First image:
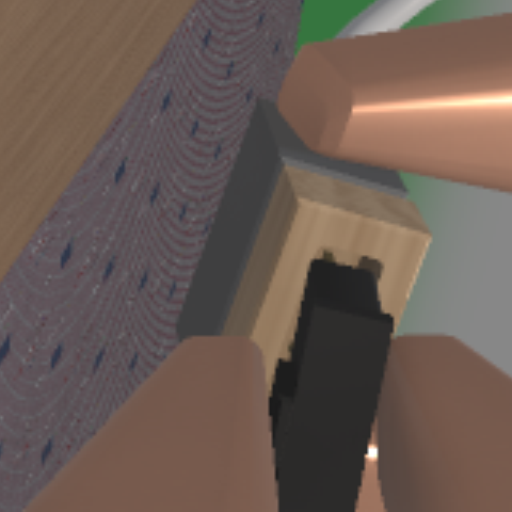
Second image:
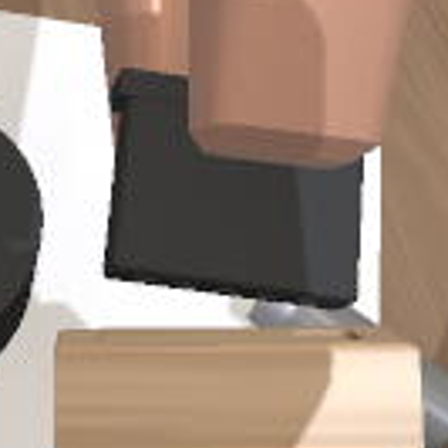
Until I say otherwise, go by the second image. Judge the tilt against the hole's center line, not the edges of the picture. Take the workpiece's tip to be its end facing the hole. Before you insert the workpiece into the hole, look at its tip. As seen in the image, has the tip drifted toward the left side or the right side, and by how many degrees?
The left side, 6 degrees

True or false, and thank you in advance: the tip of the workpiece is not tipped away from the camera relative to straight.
True

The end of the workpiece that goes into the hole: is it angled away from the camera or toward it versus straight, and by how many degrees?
Toward the camera, 13°

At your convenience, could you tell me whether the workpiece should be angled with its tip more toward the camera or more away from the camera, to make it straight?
Away
